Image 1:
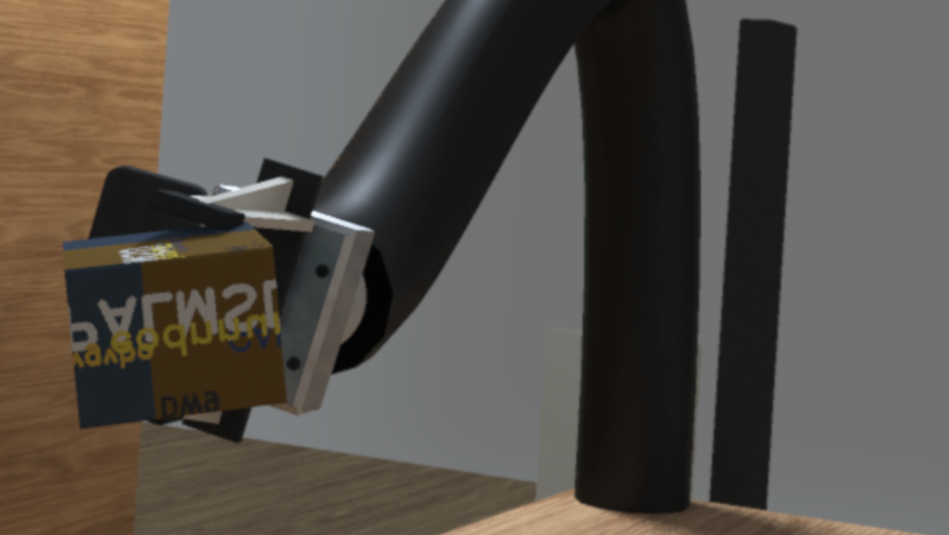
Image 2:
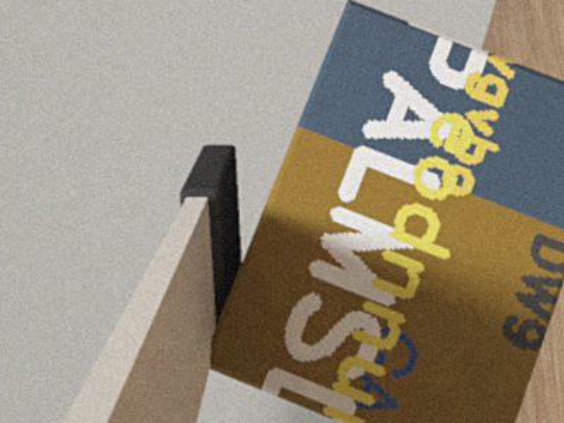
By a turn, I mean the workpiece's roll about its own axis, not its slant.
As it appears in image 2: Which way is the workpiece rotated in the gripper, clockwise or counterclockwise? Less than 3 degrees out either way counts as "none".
clockwise
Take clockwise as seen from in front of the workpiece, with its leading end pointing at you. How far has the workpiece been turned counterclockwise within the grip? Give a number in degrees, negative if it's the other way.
23
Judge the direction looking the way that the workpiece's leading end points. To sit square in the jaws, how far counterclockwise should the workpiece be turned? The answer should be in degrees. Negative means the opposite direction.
23
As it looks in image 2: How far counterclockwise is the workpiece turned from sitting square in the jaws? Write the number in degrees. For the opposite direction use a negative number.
-23
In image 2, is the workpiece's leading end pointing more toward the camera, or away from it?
away
